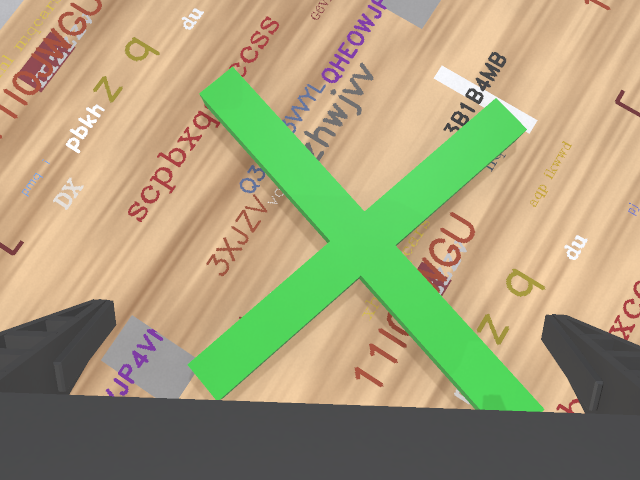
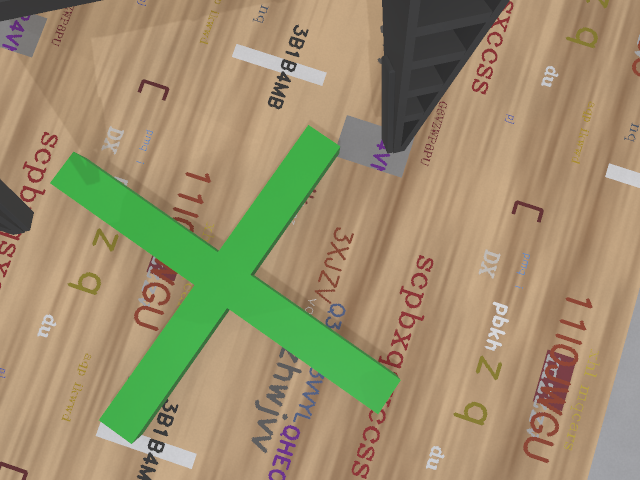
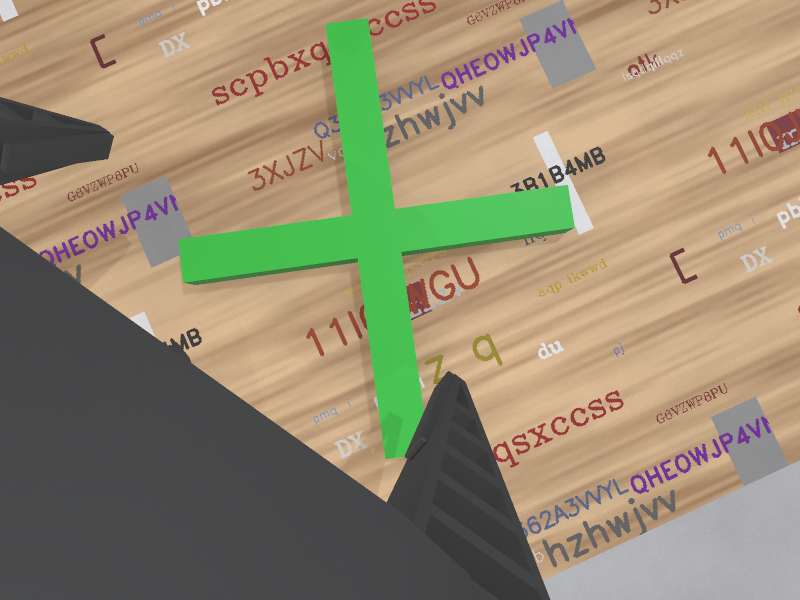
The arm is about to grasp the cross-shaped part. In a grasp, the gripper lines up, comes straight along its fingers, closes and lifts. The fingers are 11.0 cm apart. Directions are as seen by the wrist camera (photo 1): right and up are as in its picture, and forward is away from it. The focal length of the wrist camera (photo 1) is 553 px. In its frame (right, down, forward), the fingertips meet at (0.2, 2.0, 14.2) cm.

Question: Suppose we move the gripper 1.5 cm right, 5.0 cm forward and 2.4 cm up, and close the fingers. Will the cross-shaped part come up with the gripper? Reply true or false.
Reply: false
